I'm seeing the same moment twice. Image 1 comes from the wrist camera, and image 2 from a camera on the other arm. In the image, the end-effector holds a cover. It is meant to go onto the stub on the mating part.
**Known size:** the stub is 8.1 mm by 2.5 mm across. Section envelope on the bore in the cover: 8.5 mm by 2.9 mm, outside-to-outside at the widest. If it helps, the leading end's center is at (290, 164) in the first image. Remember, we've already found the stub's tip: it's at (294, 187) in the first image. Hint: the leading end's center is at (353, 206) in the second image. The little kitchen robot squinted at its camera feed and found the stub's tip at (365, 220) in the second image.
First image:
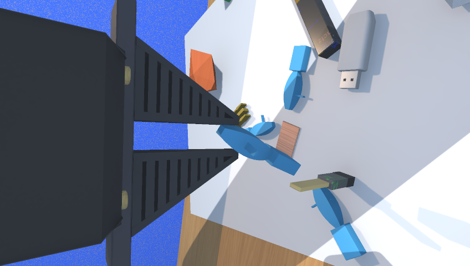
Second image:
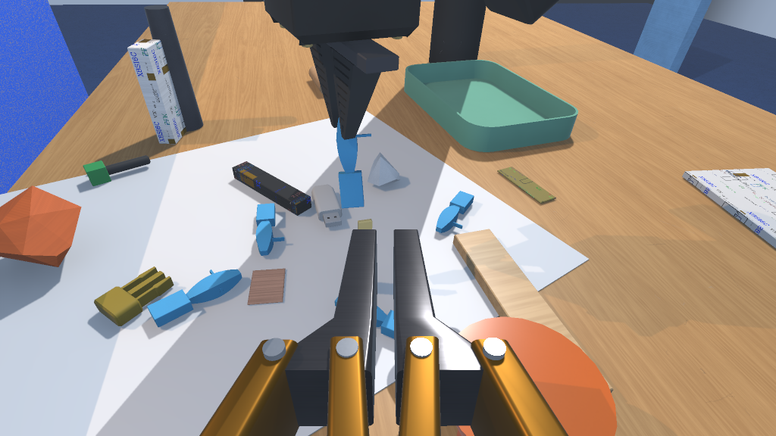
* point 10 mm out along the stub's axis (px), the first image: (282, 189)
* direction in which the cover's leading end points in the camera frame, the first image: [0.72, 0.37, 0.59]
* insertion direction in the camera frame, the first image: [0.81, 0.02, 0.58]
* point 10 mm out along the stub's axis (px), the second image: (365, 206)
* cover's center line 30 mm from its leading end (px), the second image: (348, 154)
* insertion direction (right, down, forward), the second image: [-0.04, 0.79, 0.61]
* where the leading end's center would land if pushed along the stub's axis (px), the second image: (353, 208)
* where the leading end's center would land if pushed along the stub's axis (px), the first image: (292, 164)
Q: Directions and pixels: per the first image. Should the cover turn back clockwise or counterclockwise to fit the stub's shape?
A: counterclockwise
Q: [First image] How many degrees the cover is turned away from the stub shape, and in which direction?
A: 13° clockwise
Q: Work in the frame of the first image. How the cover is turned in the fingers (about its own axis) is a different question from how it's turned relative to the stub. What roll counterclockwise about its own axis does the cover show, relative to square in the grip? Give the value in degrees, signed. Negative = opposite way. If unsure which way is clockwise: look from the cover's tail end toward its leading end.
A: -24
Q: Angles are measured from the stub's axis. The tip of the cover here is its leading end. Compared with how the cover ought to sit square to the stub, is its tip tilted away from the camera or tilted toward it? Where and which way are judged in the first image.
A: Away from the camera
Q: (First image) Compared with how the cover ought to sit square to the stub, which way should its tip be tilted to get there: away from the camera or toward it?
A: Toward it
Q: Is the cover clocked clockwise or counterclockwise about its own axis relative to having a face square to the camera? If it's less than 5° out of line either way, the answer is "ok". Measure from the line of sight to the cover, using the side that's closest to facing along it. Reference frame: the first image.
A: clockwise
